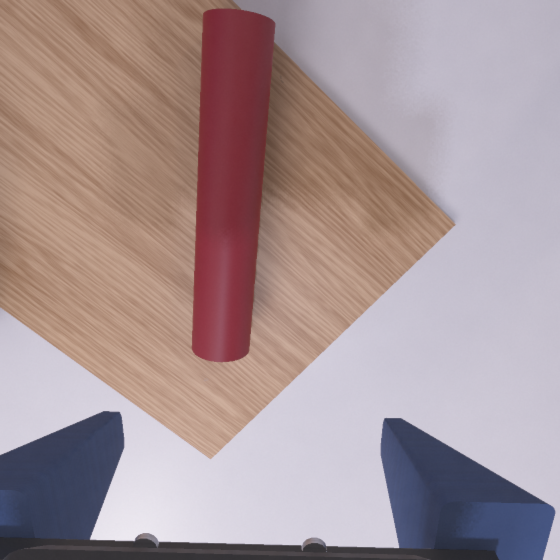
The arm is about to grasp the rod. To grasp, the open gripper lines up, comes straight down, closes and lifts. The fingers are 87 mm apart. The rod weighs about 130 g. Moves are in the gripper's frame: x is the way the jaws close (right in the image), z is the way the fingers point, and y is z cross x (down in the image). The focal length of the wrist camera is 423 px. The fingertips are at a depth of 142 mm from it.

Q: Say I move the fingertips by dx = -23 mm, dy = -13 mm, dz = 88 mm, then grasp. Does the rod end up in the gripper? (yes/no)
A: no

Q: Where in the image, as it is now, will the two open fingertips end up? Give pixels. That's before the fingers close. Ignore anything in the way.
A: [139, 299] and [304, 303]

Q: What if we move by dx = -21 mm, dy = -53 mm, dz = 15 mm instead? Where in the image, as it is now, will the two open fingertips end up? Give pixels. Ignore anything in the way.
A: [63, 264] and [323, 269]

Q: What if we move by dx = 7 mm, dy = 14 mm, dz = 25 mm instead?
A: [167, 419] and [383, 424]
